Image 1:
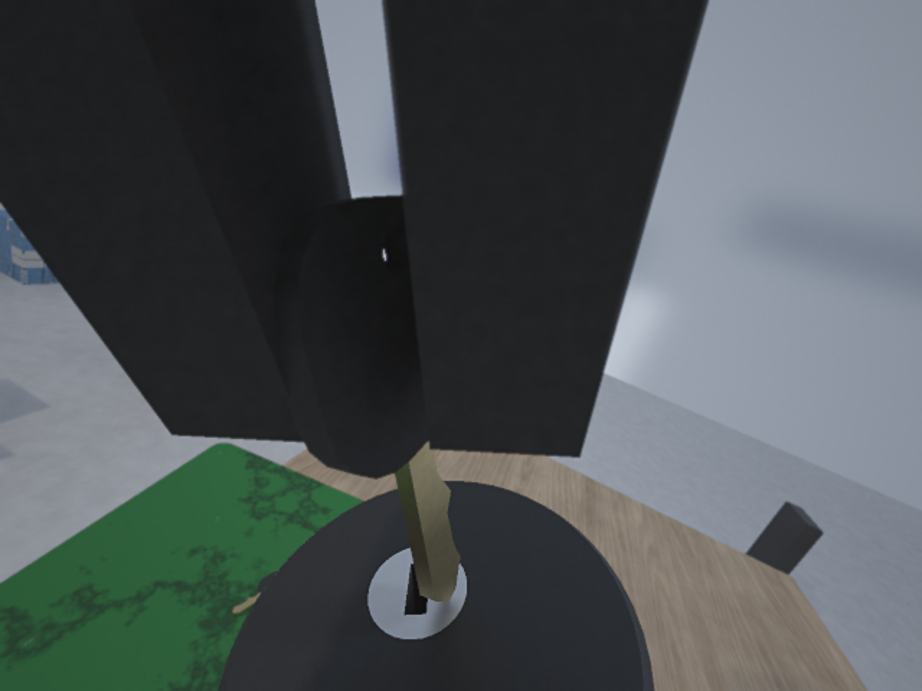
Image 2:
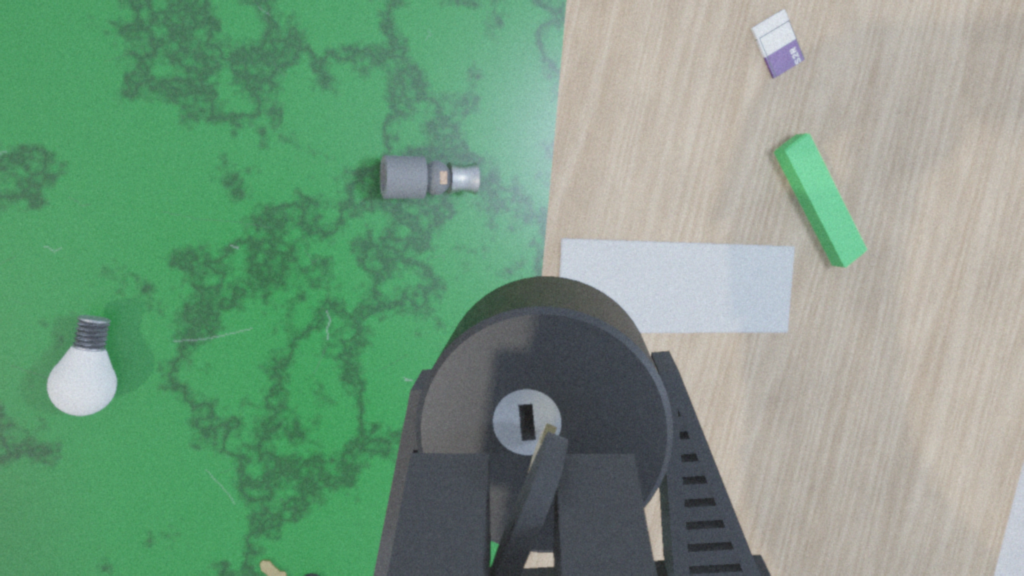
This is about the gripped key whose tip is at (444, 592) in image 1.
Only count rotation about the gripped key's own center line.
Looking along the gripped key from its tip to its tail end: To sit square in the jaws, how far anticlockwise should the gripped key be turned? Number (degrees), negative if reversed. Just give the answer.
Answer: -22
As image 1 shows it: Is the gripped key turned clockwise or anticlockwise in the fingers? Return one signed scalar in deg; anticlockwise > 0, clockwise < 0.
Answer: -22
